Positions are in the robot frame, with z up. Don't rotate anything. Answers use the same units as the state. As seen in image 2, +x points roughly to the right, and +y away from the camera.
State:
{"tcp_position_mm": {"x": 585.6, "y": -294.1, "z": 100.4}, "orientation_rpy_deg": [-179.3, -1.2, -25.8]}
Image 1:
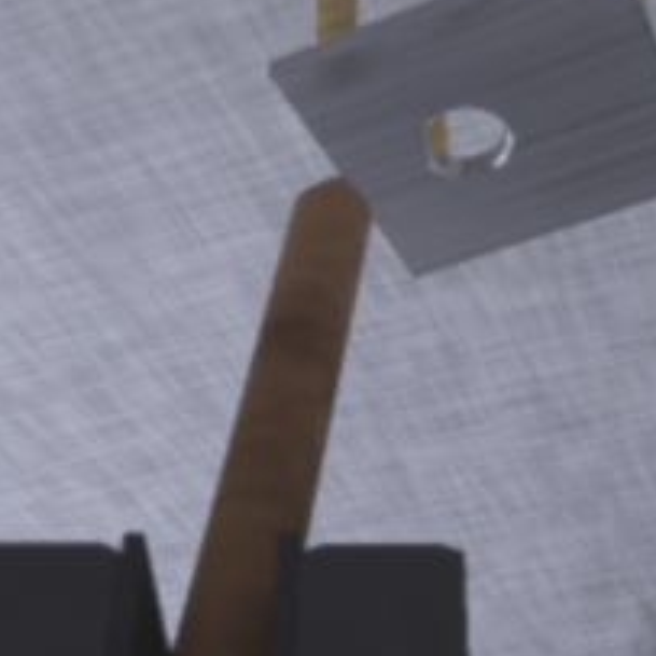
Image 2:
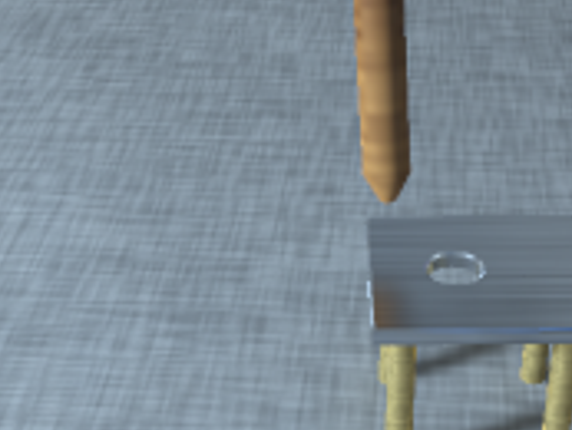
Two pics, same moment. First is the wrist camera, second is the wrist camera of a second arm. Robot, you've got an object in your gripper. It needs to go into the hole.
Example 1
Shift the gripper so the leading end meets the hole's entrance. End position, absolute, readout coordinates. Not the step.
{"x": 597.4, "y": -302.6, "z": 91.2}
